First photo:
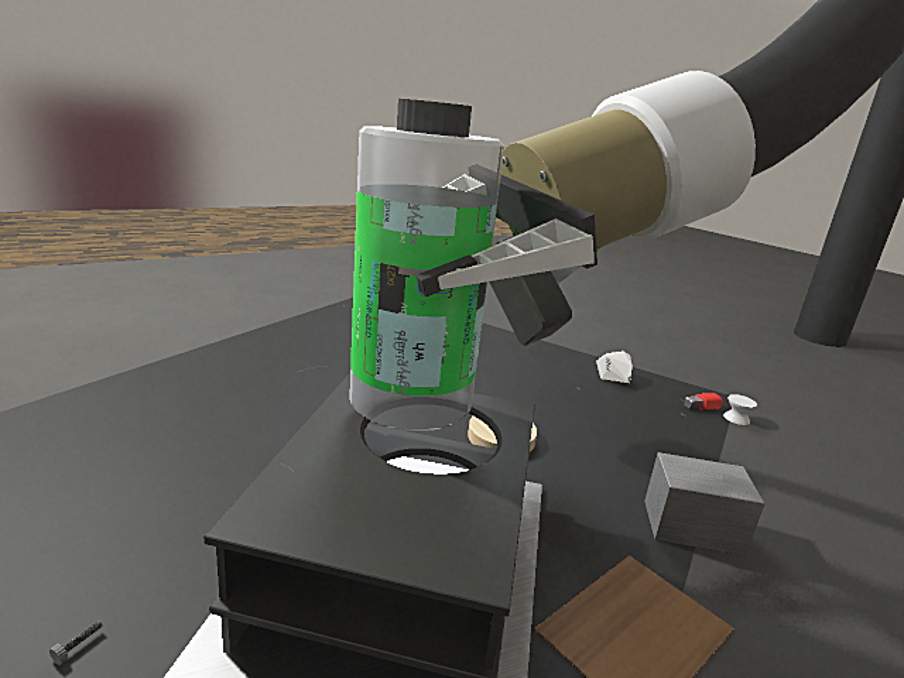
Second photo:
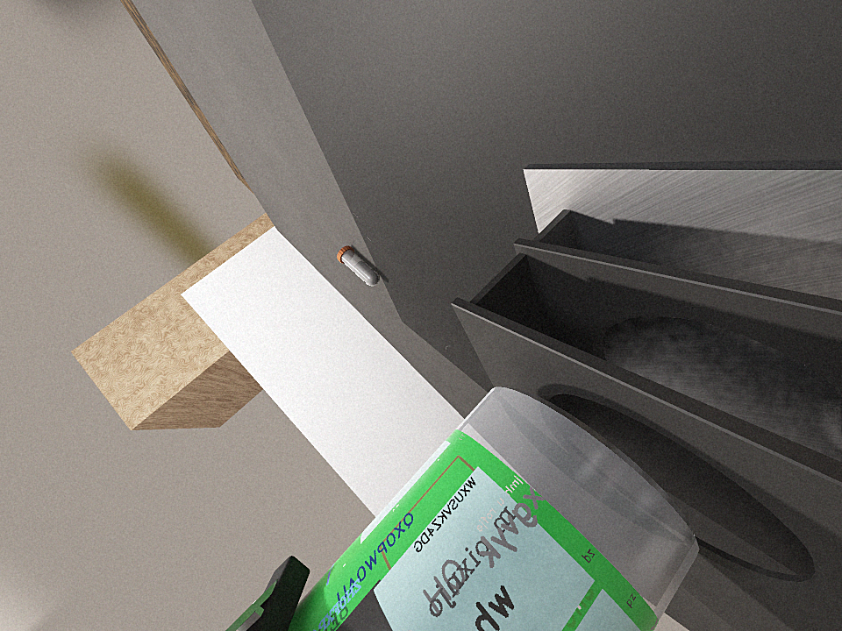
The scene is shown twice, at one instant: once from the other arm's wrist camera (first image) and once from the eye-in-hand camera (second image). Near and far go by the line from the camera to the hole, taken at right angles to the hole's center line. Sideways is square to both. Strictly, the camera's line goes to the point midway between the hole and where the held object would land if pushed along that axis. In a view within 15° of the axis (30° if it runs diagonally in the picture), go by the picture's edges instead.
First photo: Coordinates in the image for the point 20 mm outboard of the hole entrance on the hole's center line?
(435, 394)

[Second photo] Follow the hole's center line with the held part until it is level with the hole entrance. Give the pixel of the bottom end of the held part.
(593, 435)

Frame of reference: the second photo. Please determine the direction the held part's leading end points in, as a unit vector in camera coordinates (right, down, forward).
[0.70, -0.66, 0.26]

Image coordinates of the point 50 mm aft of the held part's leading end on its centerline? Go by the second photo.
(461, 610)

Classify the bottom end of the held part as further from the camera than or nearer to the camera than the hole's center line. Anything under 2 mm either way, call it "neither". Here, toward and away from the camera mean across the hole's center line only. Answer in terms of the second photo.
nearer

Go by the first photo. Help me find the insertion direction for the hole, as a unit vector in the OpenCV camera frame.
[-0.10, 0.93, 0.36]

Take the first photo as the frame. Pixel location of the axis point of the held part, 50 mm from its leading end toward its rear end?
(418, 306)

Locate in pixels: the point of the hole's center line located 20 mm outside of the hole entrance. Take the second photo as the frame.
(604, 539)

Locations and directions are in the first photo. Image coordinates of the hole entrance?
(431, 430)

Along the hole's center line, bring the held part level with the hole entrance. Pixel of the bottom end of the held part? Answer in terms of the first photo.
(409, 415)

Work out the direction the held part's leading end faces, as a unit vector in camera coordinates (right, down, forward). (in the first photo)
[-0.10, 0.93, 0.36]

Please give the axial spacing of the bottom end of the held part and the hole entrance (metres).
0.008 m

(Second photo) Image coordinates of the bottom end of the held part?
(577, 457)

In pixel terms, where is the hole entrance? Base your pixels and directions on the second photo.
(643, 480)

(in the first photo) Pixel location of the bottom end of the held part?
(411, 400)
